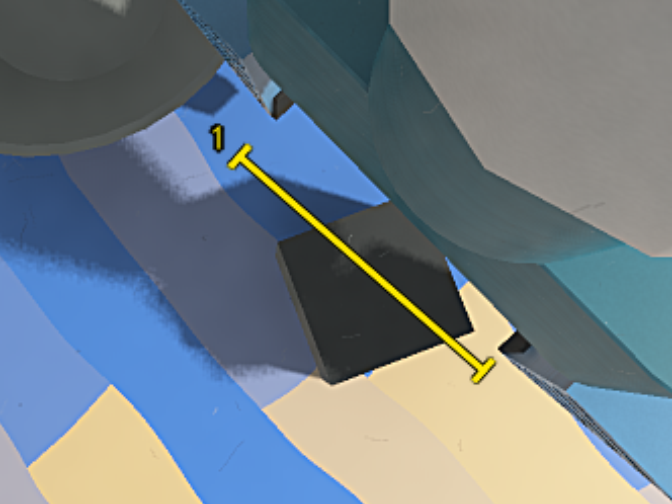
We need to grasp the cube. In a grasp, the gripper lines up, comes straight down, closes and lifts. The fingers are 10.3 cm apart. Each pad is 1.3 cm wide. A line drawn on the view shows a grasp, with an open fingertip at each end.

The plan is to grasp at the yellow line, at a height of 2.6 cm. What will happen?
It's held firmly, and lifts cleanly.
